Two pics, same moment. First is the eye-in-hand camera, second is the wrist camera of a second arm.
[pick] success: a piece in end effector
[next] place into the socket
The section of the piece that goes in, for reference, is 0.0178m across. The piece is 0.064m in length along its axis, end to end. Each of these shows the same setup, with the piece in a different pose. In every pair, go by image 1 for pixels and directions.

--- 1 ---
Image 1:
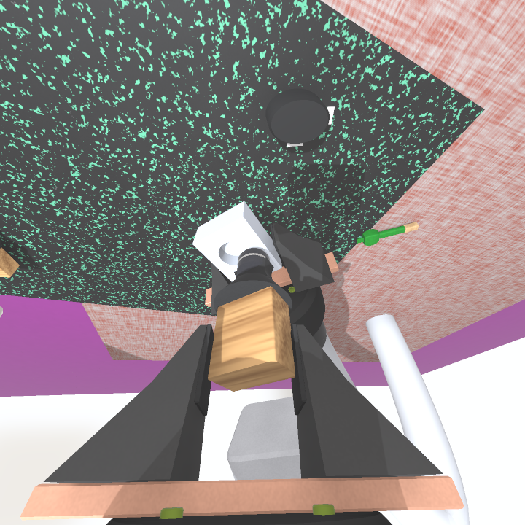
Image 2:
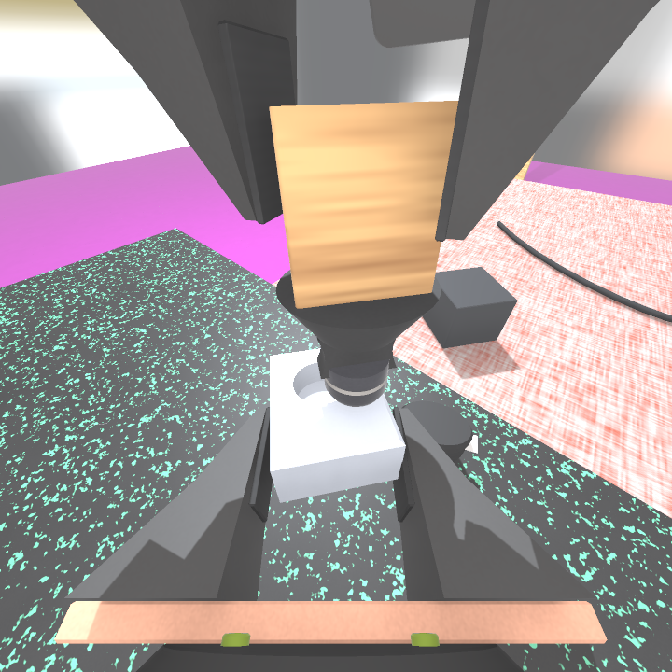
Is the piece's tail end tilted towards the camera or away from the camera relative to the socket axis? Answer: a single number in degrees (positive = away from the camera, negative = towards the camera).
0

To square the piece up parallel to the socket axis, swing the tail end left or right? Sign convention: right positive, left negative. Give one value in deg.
0
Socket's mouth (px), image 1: (234, 254)
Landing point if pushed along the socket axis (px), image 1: (254, 255)

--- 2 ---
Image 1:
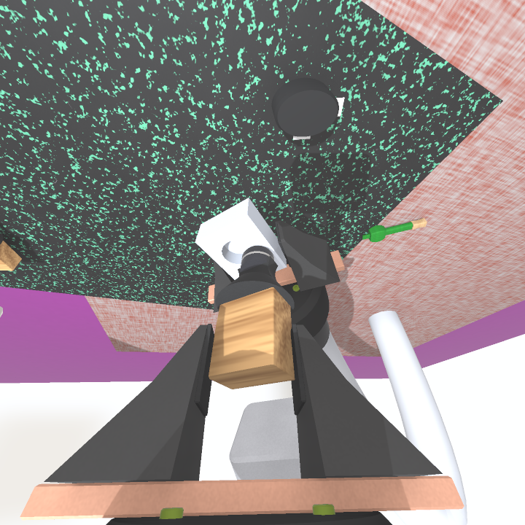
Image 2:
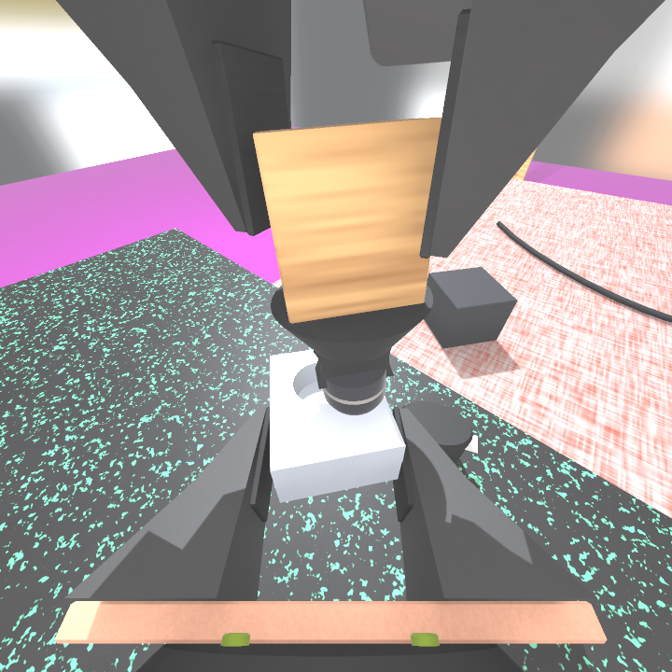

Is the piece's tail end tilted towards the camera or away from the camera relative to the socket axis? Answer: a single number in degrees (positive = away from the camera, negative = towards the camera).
1

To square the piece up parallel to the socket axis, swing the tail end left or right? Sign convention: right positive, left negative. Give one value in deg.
2
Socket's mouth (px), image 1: (238, 252)
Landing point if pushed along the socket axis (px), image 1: (258, 255)

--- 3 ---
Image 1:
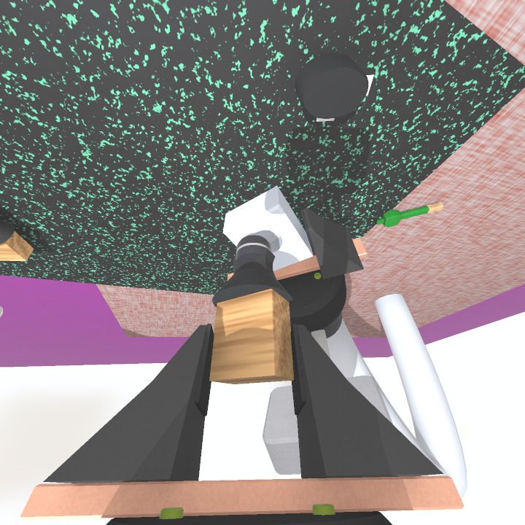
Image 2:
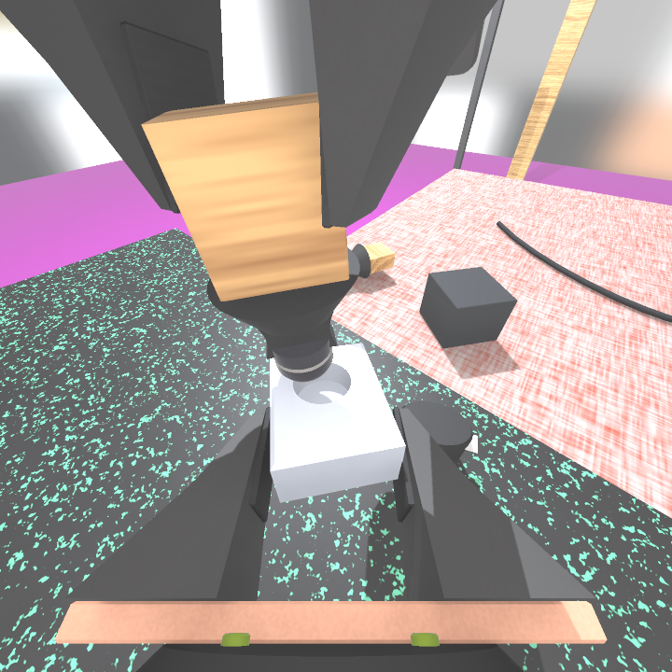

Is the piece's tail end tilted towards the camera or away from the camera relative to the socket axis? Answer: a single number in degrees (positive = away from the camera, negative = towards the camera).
8

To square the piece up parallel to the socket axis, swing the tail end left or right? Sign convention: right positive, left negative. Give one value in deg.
0
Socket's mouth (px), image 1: (265, 242)
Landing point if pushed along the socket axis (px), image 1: (254, 239)

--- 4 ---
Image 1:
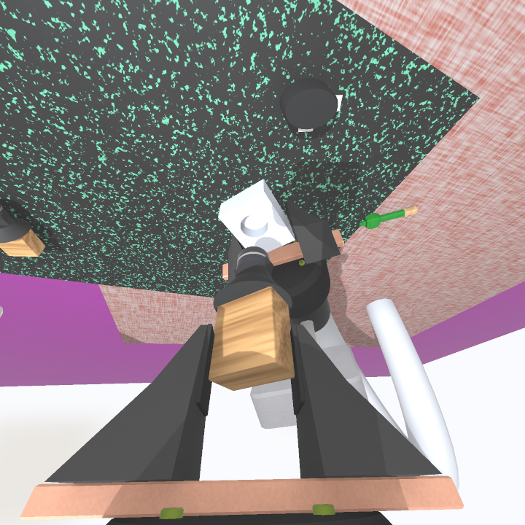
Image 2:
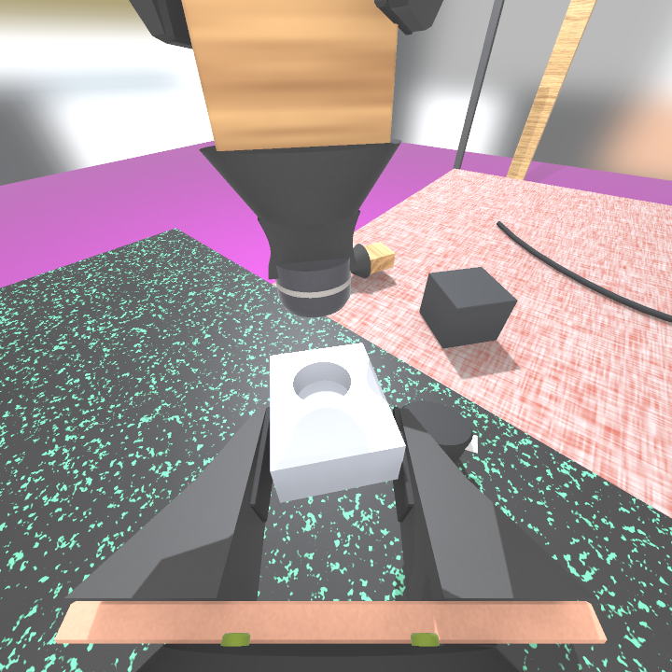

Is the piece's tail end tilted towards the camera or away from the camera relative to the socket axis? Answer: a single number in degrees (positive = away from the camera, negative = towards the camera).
0

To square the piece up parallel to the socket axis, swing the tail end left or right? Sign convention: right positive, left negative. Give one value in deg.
0
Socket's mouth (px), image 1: (254, 226)
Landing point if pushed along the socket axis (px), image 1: (254, 226)

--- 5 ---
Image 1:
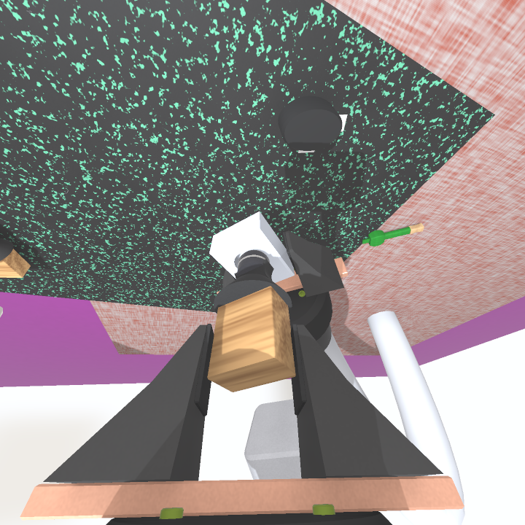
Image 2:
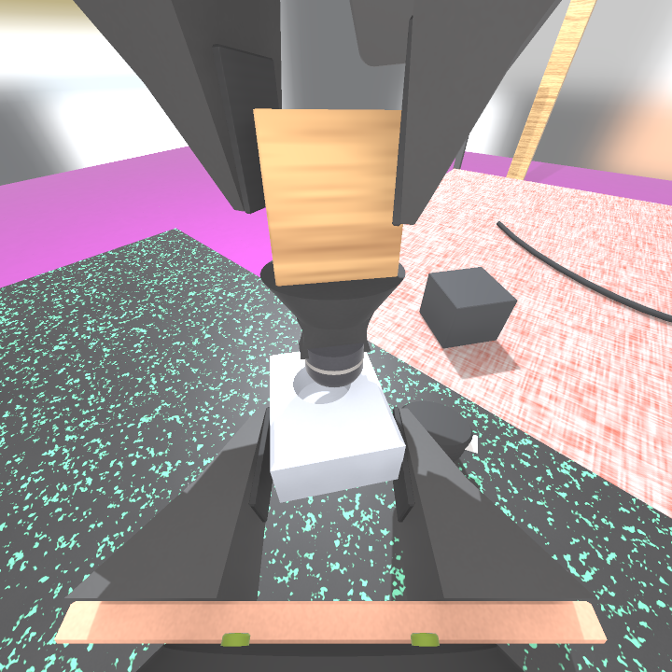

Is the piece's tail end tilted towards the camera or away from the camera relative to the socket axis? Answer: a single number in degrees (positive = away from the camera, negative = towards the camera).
-4

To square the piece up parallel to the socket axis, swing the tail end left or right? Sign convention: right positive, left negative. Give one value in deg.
0
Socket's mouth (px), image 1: (249, 262)
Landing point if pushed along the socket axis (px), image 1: (254, 258)

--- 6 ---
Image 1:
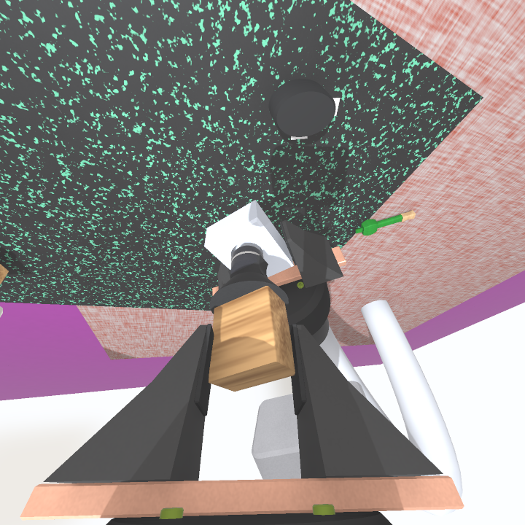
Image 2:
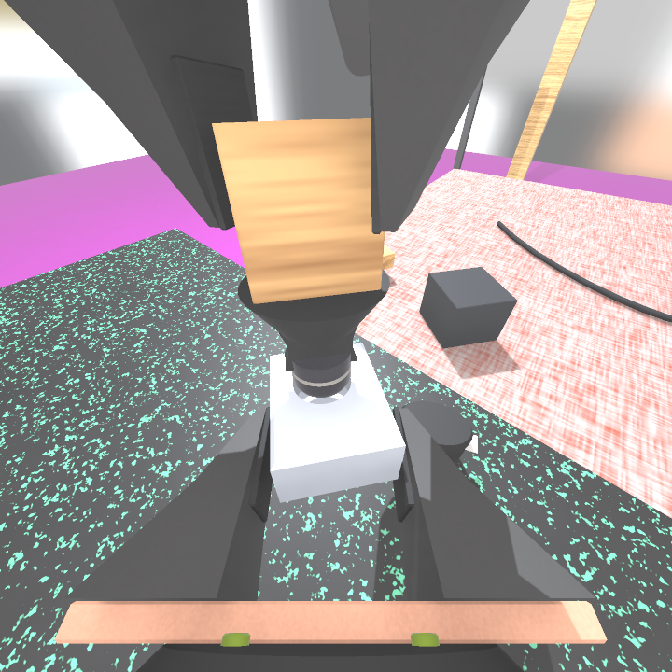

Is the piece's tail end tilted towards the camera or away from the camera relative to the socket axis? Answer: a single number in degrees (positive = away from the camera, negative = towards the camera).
0

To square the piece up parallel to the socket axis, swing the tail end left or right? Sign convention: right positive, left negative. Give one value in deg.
0
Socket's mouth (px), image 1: (247, 254)
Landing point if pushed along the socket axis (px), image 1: (247, 254)
